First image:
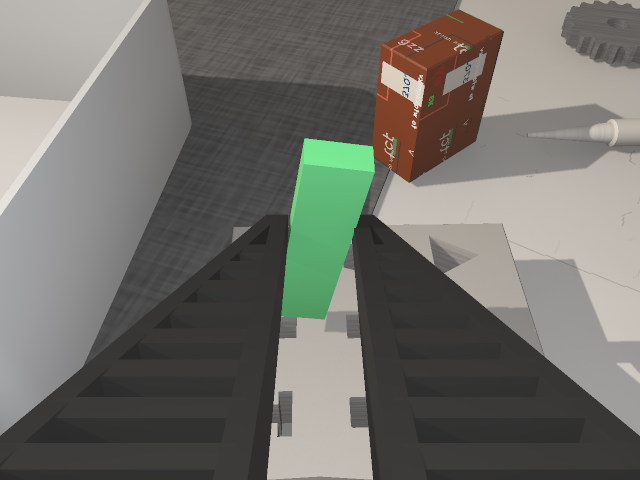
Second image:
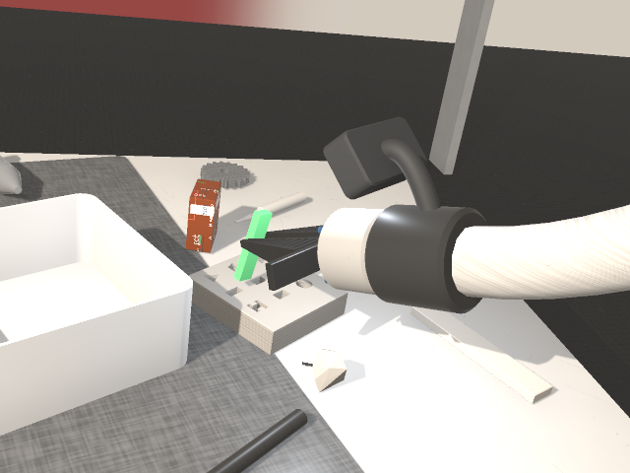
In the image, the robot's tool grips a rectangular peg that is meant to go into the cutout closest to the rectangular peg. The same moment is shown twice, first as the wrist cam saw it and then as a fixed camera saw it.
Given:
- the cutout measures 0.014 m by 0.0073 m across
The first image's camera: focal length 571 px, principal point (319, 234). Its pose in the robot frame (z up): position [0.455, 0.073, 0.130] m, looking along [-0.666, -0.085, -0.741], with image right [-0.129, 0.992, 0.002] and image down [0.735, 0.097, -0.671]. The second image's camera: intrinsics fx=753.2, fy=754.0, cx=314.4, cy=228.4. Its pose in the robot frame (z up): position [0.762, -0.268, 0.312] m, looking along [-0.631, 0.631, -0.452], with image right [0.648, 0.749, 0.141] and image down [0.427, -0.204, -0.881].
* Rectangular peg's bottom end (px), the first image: (300, 306)
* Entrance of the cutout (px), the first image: (272, 327)
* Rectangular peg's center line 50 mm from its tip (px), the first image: (331, 185)
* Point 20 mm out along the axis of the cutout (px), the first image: (267, 284)
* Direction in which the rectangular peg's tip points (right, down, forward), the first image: [-0.15, 0.59, 0.79]
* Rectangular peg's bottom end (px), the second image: (242, 277)
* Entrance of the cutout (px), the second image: (234, 291)
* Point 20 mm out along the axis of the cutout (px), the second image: (236, 269)
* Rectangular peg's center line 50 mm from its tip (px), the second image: (260, 222)
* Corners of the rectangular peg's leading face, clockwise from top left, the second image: (233, 277), (245, 274), (251, 278), (239, 281)
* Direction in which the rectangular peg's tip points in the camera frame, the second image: [-0.31, 0.87, 0.39]
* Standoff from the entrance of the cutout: 0.009 m
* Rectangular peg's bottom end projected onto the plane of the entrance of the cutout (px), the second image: (241, 287)
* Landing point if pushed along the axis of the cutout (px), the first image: (301, 325)

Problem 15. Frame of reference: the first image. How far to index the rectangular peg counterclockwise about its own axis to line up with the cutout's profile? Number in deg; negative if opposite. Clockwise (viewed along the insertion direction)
1

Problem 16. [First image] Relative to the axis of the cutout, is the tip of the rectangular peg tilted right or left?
Left

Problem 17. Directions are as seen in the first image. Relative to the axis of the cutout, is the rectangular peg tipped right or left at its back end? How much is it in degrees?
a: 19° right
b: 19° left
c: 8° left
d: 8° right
d

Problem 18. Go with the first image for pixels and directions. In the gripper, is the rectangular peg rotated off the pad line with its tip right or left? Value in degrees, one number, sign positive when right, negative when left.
-9

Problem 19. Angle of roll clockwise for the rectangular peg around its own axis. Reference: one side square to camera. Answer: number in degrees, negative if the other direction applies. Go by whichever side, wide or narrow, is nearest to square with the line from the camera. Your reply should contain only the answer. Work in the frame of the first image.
-11

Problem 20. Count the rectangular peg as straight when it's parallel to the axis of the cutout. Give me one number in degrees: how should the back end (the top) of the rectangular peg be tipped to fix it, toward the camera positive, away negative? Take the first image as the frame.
-6°

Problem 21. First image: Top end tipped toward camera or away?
toward

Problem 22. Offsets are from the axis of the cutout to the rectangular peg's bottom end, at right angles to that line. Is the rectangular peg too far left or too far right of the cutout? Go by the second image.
right

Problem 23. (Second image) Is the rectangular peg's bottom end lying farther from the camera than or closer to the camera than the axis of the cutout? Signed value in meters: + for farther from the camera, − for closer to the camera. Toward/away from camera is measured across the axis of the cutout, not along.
0.006
